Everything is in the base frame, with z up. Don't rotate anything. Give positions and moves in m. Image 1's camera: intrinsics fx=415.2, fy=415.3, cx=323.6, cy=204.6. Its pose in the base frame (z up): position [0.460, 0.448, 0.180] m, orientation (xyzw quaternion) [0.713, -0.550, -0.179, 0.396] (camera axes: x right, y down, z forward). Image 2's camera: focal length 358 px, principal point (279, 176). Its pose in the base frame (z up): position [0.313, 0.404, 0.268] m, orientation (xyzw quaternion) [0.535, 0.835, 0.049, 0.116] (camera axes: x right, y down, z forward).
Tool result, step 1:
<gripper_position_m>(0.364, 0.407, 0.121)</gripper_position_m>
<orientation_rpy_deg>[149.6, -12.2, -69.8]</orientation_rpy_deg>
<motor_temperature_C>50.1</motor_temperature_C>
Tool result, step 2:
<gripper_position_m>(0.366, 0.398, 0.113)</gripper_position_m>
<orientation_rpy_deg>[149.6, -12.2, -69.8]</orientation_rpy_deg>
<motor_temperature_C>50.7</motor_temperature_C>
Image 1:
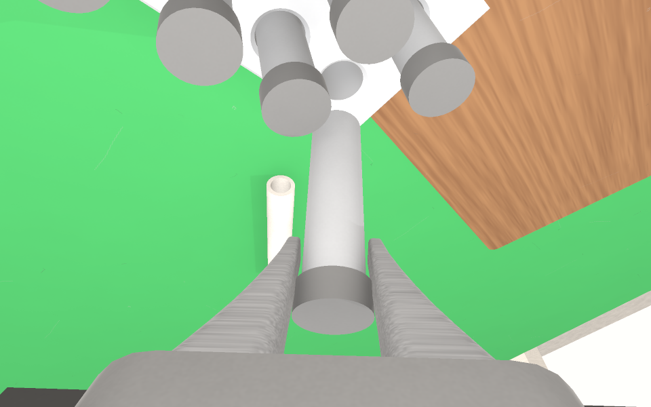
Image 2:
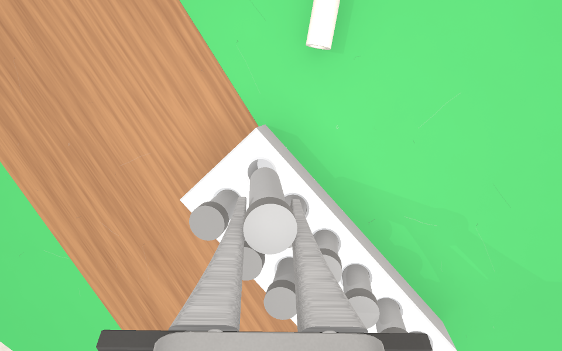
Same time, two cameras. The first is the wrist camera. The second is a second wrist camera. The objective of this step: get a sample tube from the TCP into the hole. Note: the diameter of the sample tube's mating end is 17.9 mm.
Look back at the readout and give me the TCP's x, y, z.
(0.366, 0.398, 0.113)
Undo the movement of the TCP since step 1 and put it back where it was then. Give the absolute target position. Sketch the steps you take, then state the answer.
Now at (0.366, 0.398, 0.113)
Move by (-0.002, 0.009, 0.008)
x: 0.366 - 0.002 = 0.364
y: 0.398 + 0.009 = 0.407
z: 0.113 + 0.008 = 0.121
Answer: (0.364, 0.407, 0.121)
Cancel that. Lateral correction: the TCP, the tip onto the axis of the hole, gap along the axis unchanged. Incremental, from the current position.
(0.003, -0.007, 0.000)
